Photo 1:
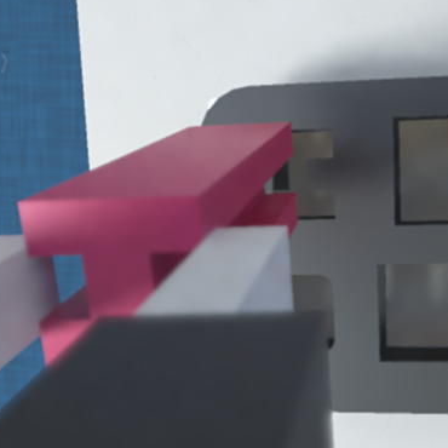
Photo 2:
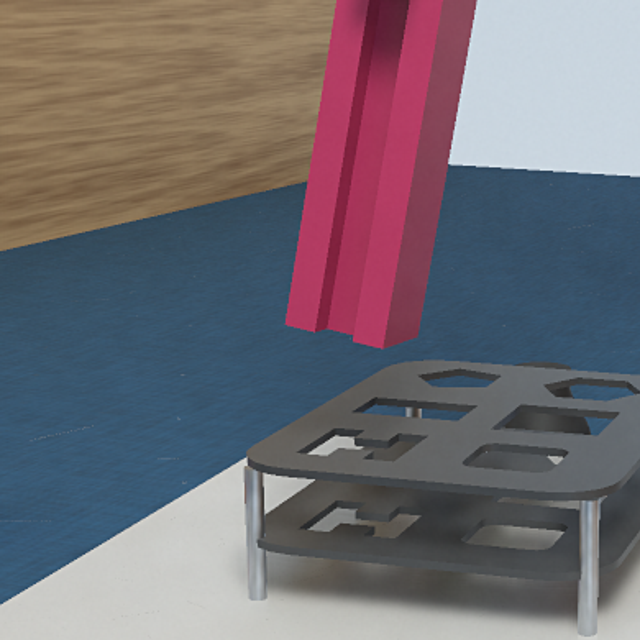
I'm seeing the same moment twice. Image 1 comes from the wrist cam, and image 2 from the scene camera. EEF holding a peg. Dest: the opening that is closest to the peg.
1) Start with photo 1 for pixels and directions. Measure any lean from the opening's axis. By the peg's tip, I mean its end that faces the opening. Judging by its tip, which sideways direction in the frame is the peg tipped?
Left
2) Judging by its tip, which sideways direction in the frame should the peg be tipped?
Right
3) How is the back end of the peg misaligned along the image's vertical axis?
Tilted down
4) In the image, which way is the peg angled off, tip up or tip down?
Tip up
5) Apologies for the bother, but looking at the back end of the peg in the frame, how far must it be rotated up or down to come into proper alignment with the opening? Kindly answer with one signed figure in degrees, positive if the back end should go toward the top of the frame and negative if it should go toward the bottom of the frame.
+9°
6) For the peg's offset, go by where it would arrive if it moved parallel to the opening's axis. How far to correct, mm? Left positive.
-4.7 mm
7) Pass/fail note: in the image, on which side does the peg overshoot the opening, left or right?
Left
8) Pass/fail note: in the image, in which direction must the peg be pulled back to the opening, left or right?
Right
